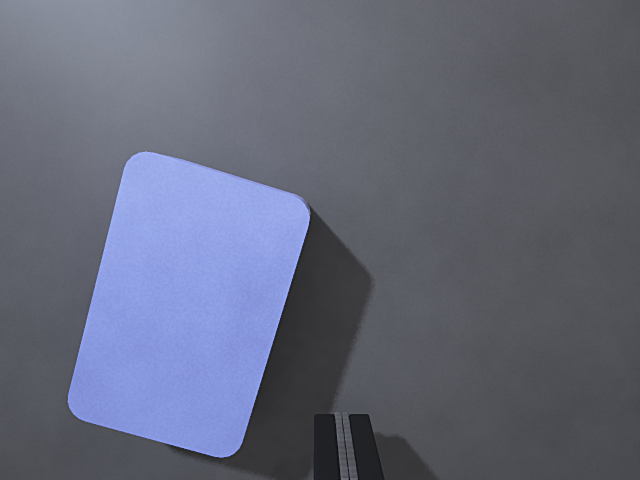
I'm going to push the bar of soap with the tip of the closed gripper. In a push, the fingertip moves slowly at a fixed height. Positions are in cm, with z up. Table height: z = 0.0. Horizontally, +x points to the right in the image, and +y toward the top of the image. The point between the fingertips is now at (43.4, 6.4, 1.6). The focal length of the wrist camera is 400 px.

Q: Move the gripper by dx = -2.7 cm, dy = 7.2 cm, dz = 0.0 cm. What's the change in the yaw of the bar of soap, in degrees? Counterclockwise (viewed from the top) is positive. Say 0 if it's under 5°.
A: 24
